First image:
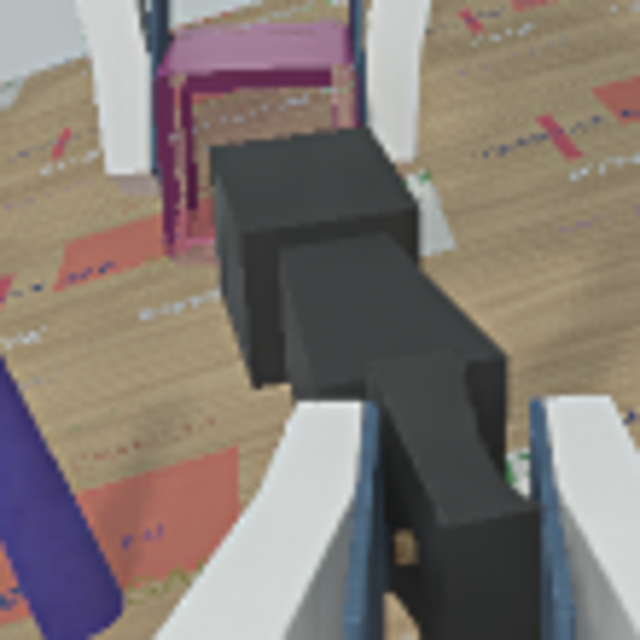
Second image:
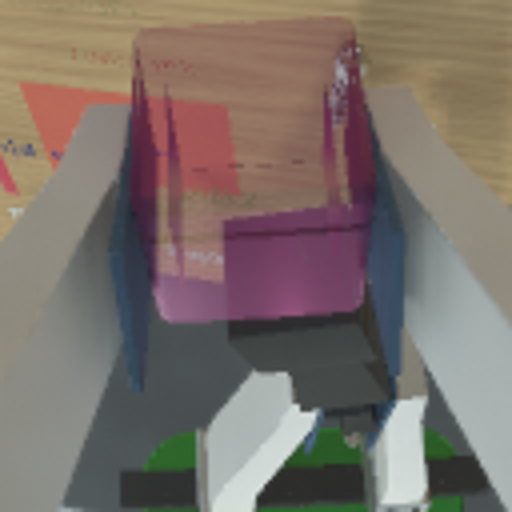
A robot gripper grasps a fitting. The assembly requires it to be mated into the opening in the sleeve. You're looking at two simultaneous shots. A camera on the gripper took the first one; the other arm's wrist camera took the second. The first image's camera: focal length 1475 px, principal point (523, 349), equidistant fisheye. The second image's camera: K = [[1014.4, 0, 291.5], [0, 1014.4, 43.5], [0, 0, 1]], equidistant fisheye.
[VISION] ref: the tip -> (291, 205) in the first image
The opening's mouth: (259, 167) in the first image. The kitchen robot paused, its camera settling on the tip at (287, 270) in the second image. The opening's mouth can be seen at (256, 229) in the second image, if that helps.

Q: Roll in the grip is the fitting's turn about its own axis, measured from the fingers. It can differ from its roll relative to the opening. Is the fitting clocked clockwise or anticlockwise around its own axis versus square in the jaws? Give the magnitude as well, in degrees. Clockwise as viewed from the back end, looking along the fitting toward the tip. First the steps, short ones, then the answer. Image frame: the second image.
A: Across its tip, its midline runs from (225, 278) to (349, 262)
Square in the fingers, that would run from (225, 277) to (349, 263)
So it's rolled about 1° clockwise
=> 1° clockwise
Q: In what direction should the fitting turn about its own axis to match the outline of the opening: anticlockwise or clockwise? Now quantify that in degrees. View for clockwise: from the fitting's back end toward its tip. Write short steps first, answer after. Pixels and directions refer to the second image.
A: Across its tip, its midline runs from (225, 278) to (349, 262)
Matched to the opening, that would run from (225, 279) to (349, 261)
So it's rolled about 1° anticlockwise
=> 1° clockwise
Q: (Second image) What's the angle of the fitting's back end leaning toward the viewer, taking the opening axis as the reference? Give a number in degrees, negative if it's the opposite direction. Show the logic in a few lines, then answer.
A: Tip at (287, 270)
50 mm back along its center line: (331, 340)
If it were straight, that would be at (288, 376)
The difference has a component of 31.2 px away from the viewer
At about 4.3 px/mm, that's 31.2 / 4.3 = 7.3 mm
Its back end leans asin(7.3 / 50) = 8° that way, so its tip points toward the viewer
=> -8
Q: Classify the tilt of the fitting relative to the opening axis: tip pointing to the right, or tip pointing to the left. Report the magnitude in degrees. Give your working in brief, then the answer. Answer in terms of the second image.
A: Tip at (287, 270)
50 mm back along its center line: (331, 340)
If it were straight, that would be at (288, 376)
The difference has a component of 45.0 px to the right
At about 4.71 px/mm, that's 45.0 / 4.71 = 9.6 mm
Its back end leans asin(9.6 / 50) = 11° that way, so its tip points to the left
=> 11° left
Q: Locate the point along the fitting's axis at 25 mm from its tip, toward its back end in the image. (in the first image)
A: (332, 293)
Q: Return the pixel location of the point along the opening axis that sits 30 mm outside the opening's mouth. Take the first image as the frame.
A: (254, 236)
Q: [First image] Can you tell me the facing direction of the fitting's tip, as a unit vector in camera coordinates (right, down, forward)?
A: [-0.33, -0.52, 0.79]
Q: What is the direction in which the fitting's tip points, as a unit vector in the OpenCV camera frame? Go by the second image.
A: [-0.19, -0.50, -0.84]
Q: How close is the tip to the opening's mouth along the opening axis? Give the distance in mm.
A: 16.2 mm
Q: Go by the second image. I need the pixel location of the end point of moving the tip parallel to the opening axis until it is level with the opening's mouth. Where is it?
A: (286, 223)
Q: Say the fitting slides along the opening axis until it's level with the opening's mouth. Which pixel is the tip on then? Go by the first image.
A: (291, 170)
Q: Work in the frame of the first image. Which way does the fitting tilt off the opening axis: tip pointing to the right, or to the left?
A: Left
